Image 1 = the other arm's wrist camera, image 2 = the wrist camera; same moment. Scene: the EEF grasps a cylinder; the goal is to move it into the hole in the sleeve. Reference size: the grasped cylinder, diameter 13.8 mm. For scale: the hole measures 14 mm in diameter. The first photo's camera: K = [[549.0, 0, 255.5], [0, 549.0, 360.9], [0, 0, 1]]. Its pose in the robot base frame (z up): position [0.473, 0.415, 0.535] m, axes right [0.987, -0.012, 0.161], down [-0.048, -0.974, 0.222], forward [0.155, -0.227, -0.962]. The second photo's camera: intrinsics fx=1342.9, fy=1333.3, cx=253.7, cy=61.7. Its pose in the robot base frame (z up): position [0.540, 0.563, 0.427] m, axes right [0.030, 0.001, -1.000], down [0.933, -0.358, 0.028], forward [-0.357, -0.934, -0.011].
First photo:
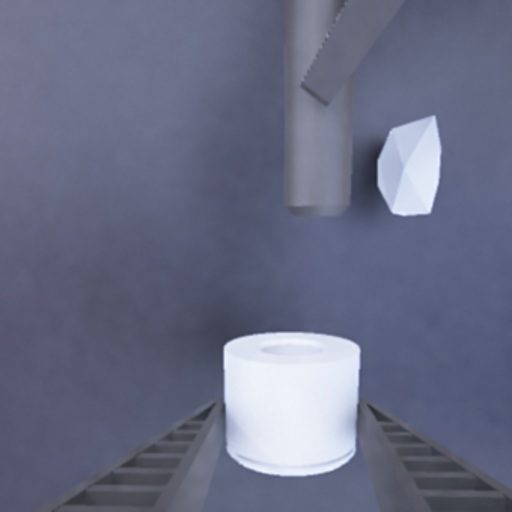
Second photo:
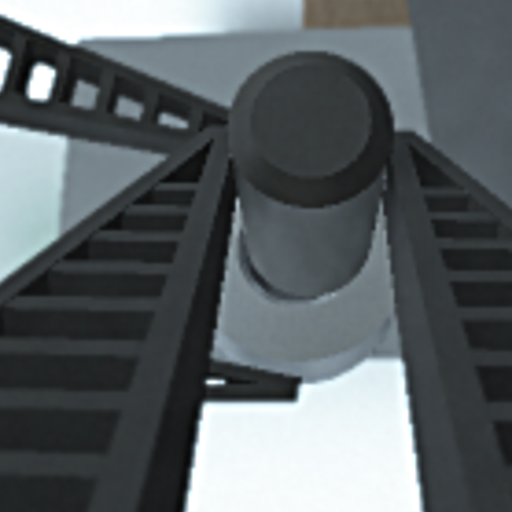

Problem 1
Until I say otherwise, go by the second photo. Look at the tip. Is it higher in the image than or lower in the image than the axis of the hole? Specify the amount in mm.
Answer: 5.3 mm lower
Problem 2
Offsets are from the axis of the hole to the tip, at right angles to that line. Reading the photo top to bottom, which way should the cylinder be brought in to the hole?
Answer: Toward the top
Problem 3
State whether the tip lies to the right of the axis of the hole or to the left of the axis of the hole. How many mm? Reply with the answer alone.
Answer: 1.3 mm right
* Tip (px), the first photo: (316, 216)
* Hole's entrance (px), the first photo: (291, 346)
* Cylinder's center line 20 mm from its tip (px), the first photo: (318, 112)
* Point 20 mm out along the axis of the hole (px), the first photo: (292, 254)
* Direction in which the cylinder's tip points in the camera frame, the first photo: [0.01, 0.97, 0.26]
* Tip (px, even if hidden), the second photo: (308, 238)
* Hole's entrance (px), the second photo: (297, 248)
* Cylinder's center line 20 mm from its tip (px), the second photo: (309, 190)
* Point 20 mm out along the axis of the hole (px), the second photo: (296, 209)
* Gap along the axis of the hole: 27.8 mm
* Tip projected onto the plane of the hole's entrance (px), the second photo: (307, 288)
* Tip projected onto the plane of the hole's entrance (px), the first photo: (313, 344)
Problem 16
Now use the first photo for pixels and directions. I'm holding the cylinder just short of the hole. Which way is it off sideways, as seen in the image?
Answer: Right.
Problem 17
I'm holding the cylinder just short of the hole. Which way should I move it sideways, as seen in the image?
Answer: Left.
